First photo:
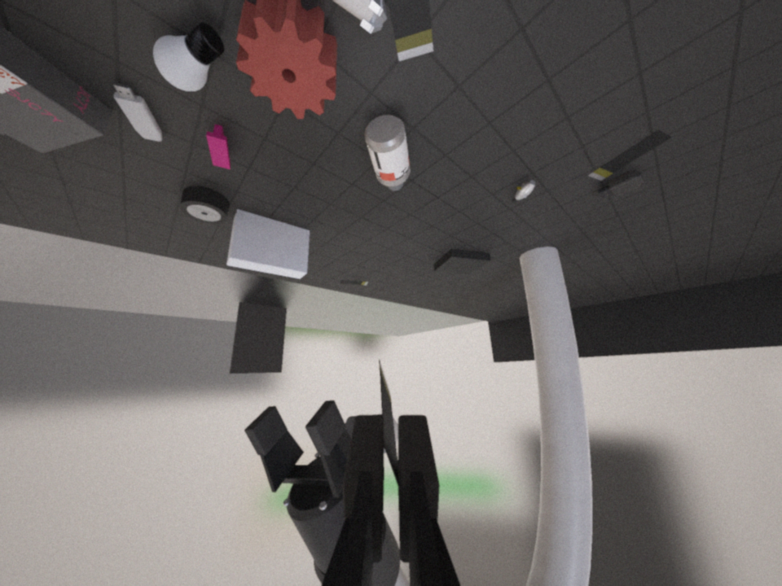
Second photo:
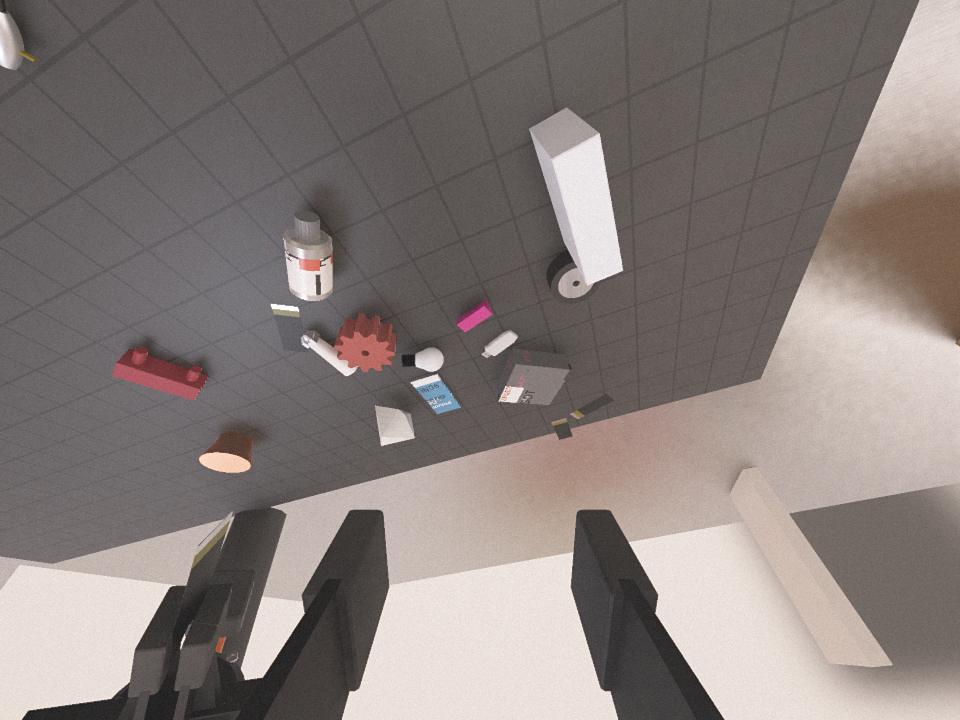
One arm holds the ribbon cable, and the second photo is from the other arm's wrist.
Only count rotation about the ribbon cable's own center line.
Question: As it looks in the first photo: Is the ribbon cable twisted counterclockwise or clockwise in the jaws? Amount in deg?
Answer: Counterclockwise, 16 degrees
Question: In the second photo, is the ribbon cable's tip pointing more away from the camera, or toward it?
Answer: Toward
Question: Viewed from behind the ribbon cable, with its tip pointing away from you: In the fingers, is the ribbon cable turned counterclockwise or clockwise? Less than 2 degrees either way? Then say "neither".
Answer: Counterclockwise
